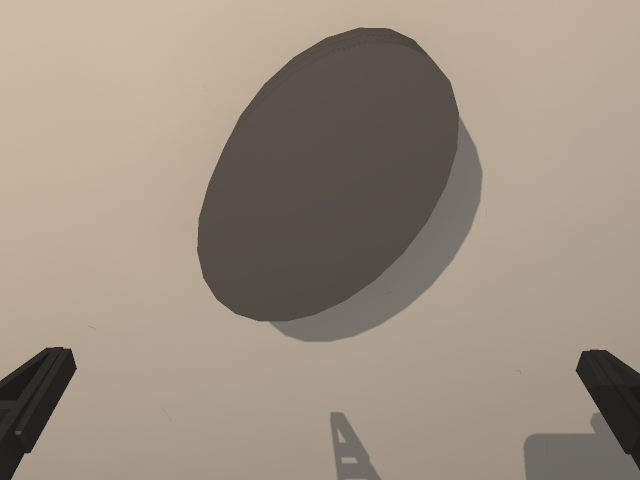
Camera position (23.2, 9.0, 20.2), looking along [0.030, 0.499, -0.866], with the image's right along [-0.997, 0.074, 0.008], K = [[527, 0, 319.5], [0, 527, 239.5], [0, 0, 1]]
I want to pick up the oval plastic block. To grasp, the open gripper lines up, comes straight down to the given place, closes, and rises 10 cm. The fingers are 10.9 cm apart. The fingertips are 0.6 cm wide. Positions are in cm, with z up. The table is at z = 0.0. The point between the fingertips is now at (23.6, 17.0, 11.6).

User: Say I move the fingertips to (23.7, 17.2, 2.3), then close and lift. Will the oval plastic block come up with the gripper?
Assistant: Yes

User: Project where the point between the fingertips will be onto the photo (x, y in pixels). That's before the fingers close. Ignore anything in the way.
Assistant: (320, 189)

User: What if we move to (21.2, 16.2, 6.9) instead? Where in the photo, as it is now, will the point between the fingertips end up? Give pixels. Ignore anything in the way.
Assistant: (405, 218)

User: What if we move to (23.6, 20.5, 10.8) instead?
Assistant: (336, 438)

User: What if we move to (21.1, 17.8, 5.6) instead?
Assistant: (403, 243)

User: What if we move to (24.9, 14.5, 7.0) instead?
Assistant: (268, 176)

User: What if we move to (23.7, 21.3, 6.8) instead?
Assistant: (329, 355)
